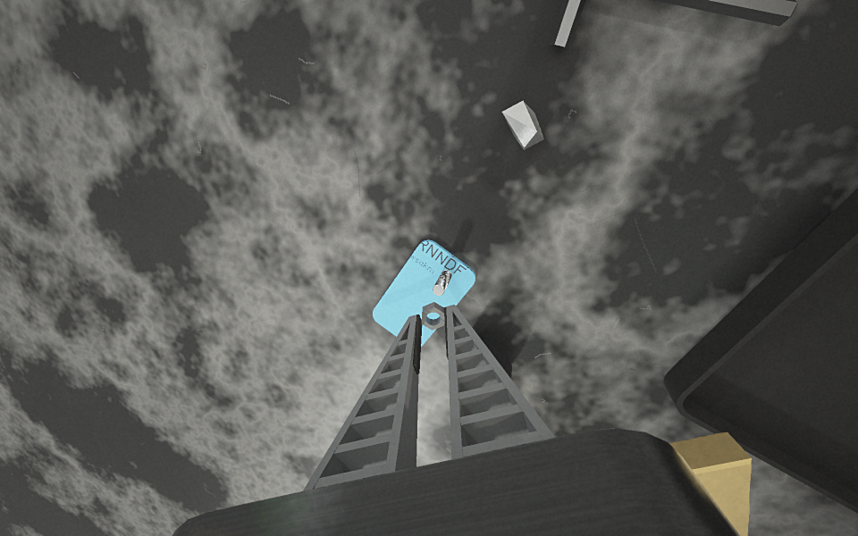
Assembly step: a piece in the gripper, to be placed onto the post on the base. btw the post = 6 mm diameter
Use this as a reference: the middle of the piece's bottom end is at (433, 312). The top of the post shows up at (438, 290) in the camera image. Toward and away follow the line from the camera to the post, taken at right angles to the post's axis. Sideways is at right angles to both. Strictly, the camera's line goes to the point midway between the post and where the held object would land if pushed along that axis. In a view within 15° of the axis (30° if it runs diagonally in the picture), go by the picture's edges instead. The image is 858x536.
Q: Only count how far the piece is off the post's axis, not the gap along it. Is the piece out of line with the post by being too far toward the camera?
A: No

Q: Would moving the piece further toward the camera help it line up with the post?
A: Yes

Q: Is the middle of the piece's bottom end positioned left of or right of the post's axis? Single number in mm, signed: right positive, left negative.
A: 2.5

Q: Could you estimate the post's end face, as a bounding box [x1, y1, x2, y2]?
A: [432, 284, 444, 296]

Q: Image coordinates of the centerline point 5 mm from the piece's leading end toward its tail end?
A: (433, 318)

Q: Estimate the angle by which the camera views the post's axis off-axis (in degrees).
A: 27.1 degrees

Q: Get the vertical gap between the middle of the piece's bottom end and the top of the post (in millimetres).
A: 18.9 mm

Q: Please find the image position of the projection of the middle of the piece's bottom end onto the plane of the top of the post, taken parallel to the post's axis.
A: (442, 294)
